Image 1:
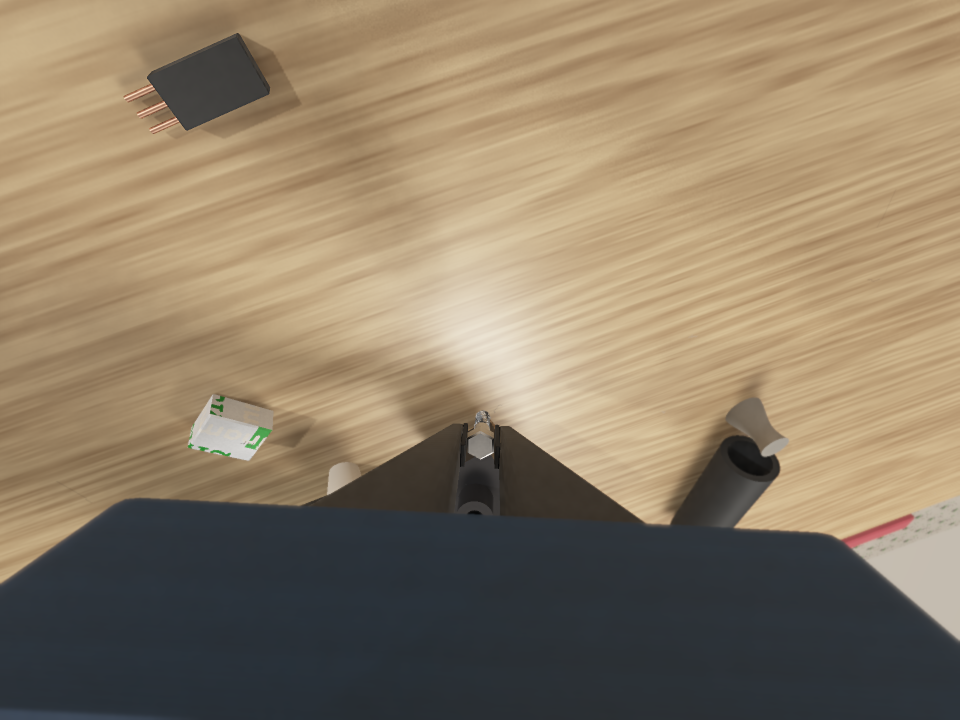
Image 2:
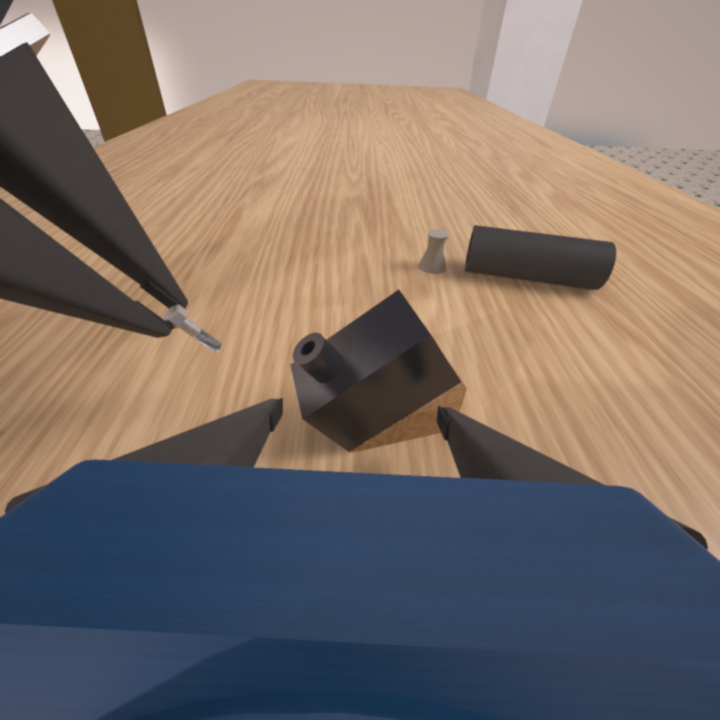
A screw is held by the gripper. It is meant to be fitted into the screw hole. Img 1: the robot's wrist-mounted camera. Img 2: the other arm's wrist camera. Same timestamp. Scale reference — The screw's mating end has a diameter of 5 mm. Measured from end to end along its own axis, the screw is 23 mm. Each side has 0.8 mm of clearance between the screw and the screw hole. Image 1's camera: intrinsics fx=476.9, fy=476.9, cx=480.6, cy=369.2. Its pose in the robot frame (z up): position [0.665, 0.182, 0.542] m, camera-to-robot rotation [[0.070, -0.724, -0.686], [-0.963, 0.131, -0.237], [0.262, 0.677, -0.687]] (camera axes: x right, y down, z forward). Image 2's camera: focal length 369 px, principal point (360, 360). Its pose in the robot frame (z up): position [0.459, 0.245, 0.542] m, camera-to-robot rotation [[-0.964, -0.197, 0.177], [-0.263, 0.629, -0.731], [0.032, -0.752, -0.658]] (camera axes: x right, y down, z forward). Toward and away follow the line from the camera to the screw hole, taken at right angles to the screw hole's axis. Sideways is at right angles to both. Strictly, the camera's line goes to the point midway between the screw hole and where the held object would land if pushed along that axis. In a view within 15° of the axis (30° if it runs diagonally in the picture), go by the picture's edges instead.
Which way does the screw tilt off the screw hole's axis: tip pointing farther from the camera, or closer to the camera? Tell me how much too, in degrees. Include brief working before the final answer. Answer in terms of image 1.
Tip at (483, 416)
20 mm back along its center line: (480, 441)
If it were straight, that would be at (481, 441)
The difference has a component of 0.0 px farther from the camera
At about 3.14 px/mm, that's 0.0 / 3.14 = 0.0 mm
Its rear end leans asin(0.0 / 20) = 0° that way
So: 0 degrees

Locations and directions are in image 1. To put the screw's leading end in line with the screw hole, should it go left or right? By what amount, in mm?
0.6 mm left

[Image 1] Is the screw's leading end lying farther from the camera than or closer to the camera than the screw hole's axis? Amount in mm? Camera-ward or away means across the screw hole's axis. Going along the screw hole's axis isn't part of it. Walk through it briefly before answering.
Image 1: tip at (483, 416), screw hole at (474, 517)
Image 2: tip at (218, 348), screw hole at (307, 348)
Let g be the gap along the axis, d the offset away from image 1's camera, and s the offset to the right in image 1
s ≈ 0.6 mm
In image 1 it looks -32.5 mm out along the axis: 0.54 g + 0.84 d = -32.5
In image 2 it looks 26.7 mm out along the axis: 0.81 g - 0.47 d + 0.35 s = 26.7
Solving: g = 7.5 mm, d = -43.5 mm
So: 43.5 mm closer
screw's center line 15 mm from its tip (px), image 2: (188, 326)
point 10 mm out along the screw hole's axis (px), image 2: (290, 331)
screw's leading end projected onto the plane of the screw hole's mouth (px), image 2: (231, 357)
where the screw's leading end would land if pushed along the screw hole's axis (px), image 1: (483, 409)
